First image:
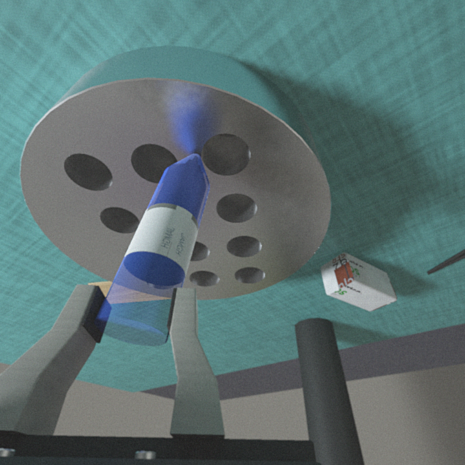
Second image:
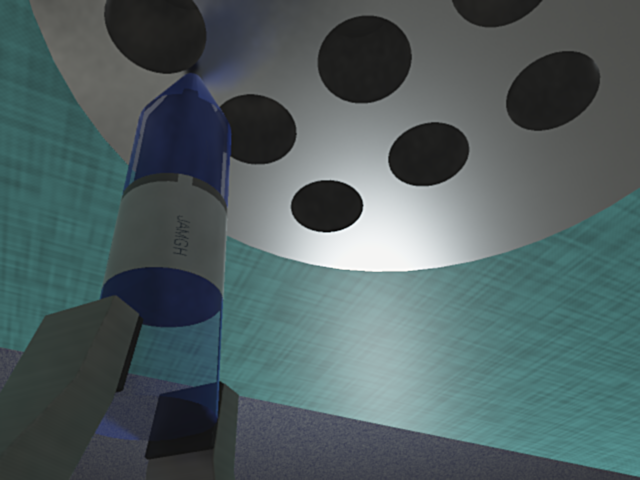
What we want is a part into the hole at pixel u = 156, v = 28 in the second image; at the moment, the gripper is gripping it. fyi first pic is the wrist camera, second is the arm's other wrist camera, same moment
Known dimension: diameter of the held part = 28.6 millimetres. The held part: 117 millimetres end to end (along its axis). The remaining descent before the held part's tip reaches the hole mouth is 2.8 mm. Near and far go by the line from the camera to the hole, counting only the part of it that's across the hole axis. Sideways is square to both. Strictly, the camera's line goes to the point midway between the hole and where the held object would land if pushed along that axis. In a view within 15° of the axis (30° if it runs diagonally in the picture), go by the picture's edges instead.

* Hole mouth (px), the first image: [225, 155]
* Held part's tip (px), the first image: [195, 158]
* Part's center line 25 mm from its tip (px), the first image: [186, 182]
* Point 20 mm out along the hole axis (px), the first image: [225, 174]
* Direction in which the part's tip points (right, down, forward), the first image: [0.13, -0.76, 0.64]
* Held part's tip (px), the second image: [192, 82]
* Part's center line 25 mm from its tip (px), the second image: [185, 129]
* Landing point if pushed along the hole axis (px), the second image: [193, 77]
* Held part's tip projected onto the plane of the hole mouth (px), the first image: [196, 155]
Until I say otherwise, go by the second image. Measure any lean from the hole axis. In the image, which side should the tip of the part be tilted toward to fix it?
Right
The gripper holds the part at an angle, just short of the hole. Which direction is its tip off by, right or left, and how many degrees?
Left, 6 degrees
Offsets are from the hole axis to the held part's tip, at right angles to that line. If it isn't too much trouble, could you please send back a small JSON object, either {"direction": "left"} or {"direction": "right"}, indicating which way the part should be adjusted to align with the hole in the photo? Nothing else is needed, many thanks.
{"direction": "left"}
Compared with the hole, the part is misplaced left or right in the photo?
Right
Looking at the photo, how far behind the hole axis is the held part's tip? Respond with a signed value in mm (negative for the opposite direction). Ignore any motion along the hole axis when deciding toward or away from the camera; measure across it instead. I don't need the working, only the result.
+11.0
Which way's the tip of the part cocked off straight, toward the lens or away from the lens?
Toward
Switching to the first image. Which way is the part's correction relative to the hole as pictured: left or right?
Right
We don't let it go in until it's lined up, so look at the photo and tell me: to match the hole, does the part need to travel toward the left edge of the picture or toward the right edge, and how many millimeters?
Toward the right edge, 19.6 mm
